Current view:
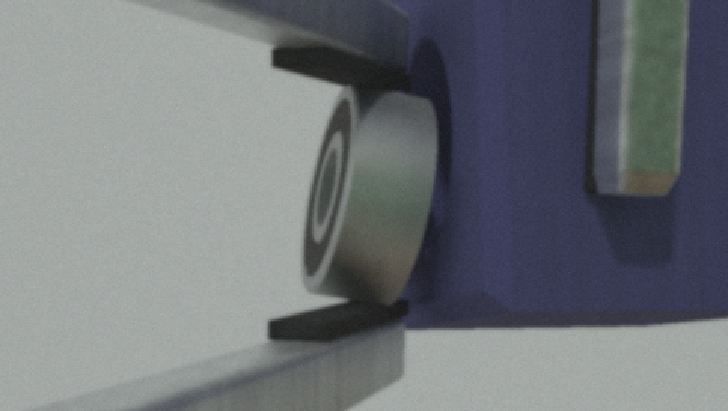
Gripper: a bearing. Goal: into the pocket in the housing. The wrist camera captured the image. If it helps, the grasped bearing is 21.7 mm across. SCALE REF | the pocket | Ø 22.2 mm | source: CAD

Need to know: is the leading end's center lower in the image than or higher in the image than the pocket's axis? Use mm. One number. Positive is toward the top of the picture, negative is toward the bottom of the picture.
-5.9
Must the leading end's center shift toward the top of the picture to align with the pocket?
yes
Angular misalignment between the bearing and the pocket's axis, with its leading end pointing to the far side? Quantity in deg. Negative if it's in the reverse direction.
-1
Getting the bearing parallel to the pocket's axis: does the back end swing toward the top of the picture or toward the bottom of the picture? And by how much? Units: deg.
down, 10°
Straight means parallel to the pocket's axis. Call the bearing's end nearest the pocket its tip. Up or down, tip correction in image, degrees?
Up 10°
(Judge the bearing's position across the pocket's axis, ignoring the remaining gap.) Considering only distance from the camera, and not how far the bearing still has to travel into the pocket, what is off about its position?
It is too close to the camera
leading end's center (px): (403, 202)
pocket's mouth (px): (421, 145)
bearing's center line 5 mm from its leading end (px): (356, 193)
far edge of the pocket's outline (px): (395, 147)
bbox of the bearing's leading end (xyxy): [373, 99, 436, 305]
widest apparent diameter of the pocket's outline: 210 px
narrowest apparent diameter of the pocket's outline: 55 px
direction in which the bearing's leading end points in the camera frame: [0.95, 0.19, 0.24]
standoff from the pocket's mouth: 2.5 mm
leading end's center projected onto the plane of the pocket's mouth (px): (426, 202)
